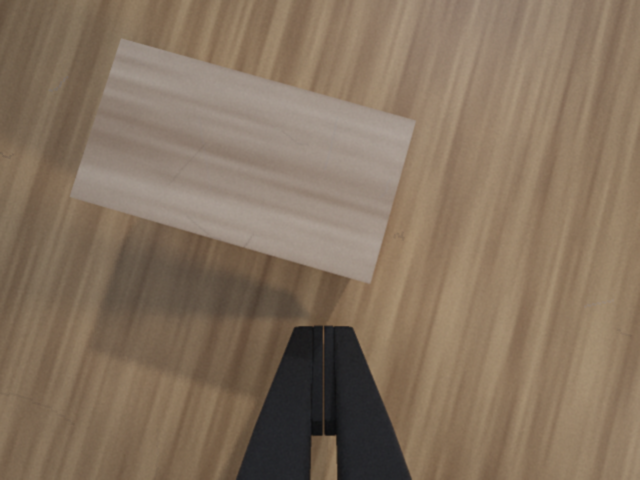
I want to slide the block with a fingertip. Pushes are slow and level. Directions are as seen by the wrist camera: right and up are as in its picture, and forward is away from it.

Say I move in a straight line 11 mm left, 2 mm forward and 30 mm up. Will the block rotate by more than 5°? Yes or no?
Yes
